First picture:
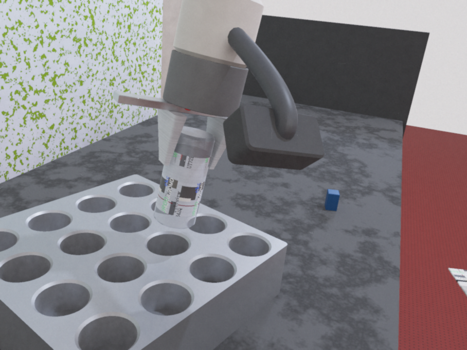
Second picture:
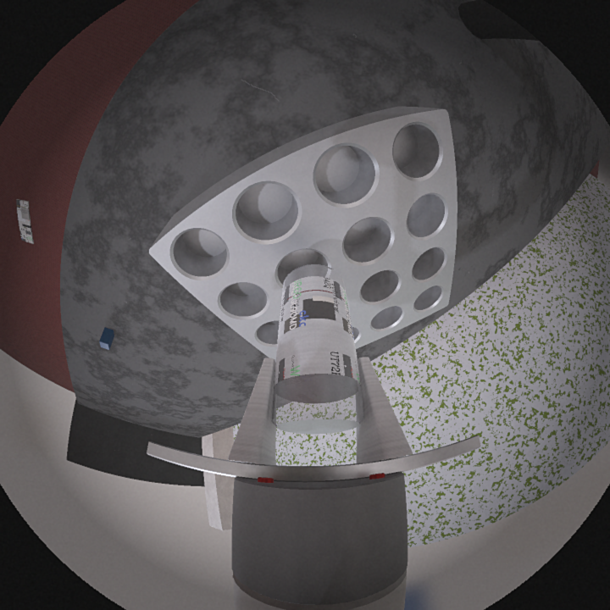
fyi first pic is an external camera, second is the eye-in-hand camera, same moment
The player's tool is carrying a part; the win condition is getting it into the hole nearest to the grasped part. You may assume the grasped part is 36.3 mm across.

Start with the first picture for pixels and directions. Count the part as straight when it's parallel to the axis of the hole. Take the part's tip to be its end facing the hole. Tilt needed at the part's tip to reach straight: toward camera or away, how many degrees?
Away, 5°
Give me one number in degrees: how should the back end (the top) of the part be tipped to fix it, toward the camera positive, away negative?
+5°
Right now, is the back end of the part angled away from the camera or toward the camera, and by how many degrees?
Away from the camera, 5 degrees
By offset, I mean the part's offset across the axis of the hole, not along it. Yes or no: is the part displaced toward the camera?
Yes
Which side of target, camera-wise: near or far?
Near.
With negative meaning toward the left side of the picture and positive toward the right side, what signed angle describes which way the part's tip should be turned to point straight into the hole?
+10°
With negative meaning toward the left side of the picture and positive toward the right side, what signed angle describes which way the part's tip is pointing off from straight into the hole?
-10°
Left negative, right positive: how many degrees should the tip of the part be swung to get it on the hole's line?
10°
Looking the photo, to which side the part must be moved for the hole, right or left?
Left
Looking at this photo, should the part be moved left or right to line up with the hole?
It should be moved left.
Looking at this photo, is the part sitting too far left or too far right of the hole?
It's sitting too far right.
